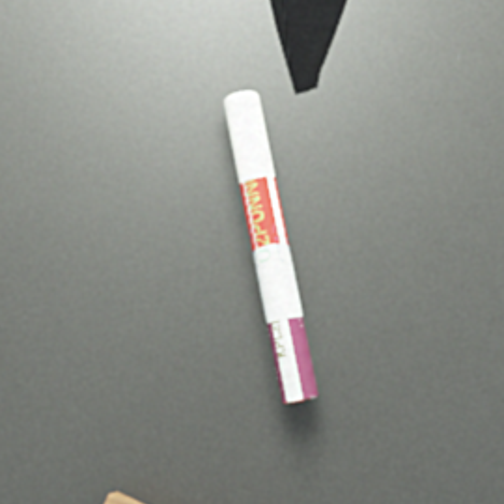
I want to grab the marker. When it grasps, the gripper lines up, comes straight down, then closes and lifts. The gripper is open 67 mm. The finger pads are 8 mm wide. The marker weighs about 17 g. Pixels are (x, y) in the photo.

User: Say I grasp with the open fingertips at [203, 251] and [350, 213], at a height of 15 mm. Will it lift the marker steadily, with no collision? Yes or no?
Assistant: No
